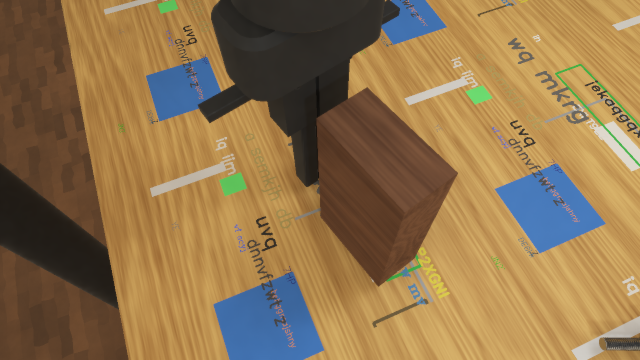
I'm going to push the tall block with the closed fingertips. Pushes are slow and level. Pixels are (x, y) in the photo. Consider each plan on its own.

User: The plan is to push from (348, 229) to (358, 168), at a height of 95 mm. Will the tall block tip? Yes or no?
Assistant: Yes

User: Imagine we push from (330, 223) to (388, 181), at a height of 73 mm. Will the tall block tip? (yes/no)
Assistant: yes

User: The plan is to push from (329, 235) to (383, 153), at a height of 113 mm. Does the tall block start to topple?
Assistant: Yes
